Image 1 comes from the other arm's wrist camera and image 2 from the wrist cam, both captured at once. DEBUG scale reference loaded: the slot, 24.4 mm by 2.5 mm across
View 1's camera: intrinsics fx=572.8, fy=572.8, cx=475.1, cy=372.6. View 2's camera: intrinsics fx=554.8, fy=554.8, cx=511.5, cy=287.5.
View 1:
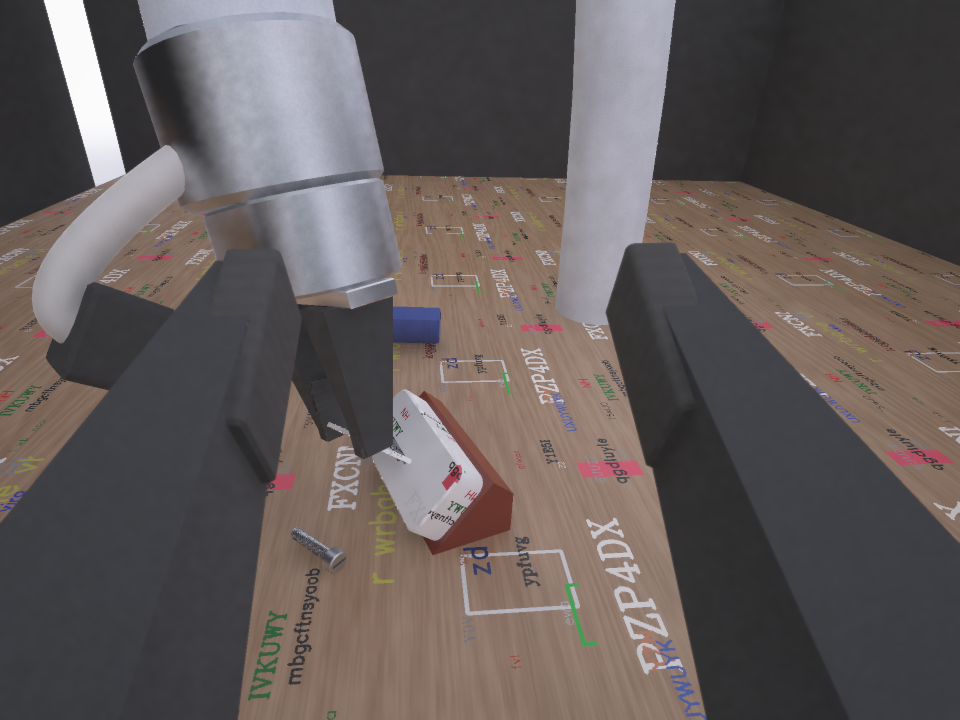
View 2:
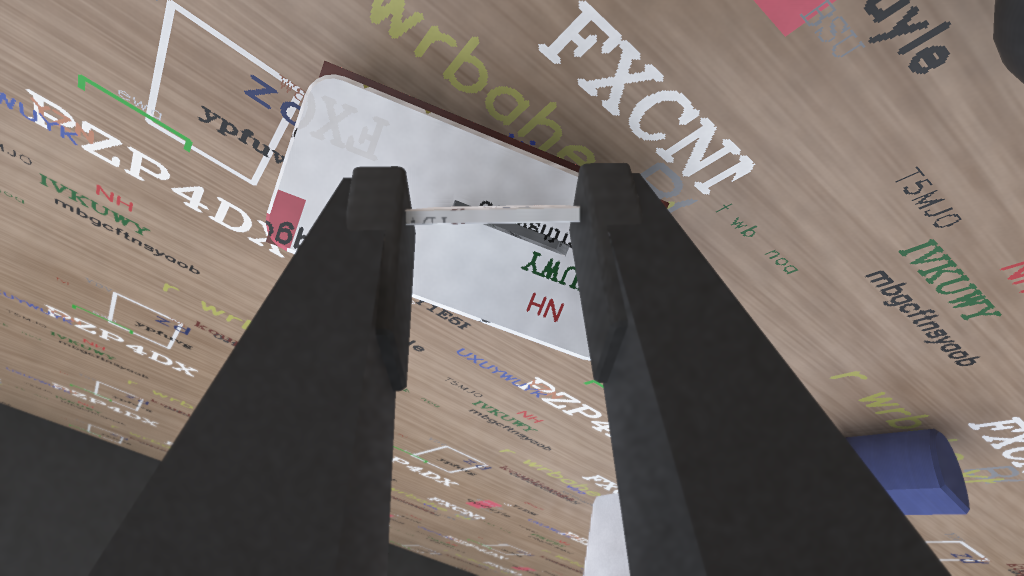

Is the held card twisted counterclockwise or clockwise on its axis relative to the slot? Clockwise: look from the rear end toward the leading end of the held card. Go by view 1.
Counterclockwise
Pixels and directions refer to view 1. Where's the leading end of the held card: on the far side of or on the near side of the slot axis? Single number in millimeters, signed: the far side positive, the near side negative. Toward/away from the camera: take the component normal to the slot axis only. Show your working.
Leading end at [395, 455], slot at [397, 447]
Gap along the axis ≈ 0.9 mm
Pushed straight in, it lands at [396, 455]
Its miss has a component of 3.4 px to the near side
Scale that way ≈ 1.26 px/mm
Offset = 3.4 / 1.26 = 2.7 mm
Final answer: -2.7
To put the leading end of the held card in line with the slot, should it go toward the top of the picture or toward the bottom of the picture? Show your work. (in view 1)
Leading end at [395, 455], slot at [397, 447]
Gap along the axis ≈ 0.9 mm
Pushed straight in, it lands at [396, 455]
Its miss has a component of 7.4 px toward the bottom of the picture
Scale that way ≈ 2.21 px/mm
Offset = 7.4 / 2.21 = 3.3 mm
Final answer: Up
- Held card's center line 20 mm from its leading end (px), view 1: [362, 439]
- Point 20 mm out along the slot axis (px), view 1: [364, 430]
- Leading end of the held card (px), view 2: [498, 211]
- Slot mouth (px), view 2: [511, 228]
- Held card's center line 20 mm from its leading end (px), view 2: [495, 213]
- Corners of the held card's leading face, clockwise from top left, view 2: [435, 207], [560, 204], [560, 215], [436, 217]
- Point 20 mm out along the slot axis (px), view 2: [519, 237]
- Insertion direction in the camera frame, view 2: [-0.07, -0.18, 0.98]
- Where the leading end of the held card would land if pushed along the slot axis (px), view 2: [497, 211]
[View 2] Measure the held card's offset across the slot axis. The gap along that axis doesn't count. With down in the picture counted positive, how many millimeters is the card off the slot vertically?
-3.4 mm
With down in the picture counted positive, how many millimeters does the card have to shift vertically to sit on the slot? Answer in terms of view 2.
3.4 mm
